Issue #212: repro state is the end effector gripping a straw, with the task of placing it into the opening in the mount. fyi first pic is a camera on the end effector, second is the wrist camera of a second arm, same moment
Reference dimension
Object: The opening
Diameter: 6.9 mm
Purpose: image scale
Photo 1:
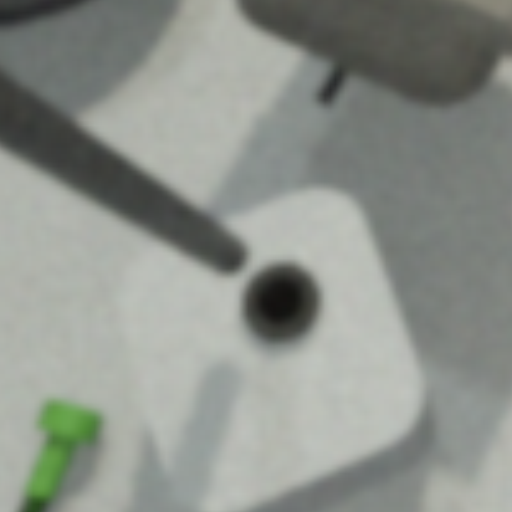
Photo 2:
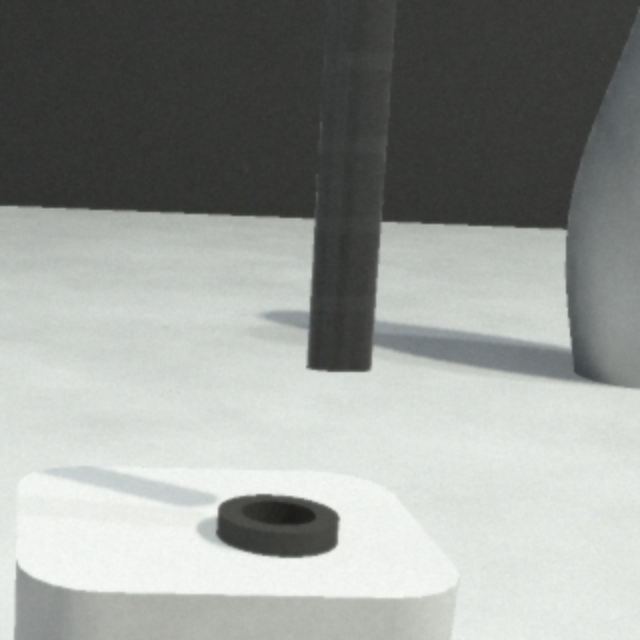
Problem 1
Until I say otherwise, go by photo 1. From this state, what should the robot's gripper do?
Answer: Swing the straw's top 5.6° right and 3.2° up in the image, pivoting on its leading end. Move the straw 5.4 mm right and 3.1 mm down in the image. Then slide it straight in.
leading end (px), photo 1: [228, 255]
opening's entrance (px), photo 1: [280, 300]
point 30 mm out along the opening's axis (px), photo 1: [246, 249]
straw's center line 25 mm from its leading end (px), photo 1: [169, 218]
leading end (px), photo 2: [338, 368]
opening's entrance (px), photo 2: [278, 513]
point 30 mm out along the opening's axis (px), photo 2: [308, 178]
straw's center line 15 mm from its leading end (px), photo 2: [349, 200]
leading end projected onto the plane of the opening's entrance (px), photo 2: [325, 501]
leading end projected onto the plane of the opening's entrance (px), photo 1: [243, 276]
